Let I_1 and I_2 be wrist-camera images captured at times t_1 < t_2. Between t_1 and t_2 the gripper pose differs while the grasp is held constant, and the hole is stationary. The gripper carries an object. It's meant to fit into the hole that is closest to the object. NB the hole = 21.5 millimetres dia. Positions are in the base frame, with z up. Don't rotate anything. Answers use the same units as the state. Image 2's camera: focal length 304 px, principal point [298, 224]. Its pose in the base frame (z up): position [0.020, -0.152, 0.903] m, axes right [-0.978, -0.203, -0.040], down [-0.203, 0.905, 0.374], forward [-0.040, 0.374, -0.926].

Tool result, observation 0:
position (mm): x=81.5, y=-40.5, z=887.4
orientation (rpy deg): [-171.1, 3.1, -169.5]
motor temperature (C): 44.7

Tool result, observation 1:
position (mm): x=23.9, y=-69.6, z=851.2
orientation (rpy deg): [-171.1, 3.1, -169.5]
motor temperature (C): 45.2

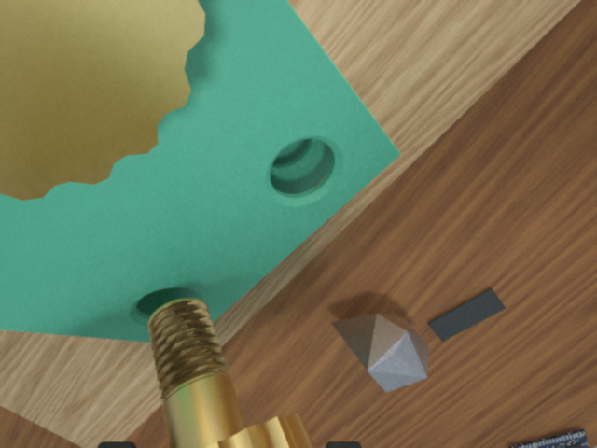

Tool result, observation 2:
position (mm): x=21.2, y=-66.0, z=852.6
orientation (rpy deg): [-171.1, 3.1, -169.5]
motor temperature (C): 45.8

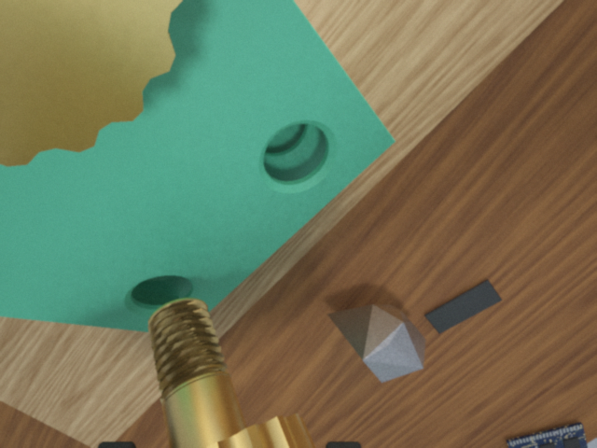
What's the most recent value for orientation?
[-171.1, 3.1, -169.5]
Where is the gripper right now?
x=21.2, y=-66.0, z=852.6
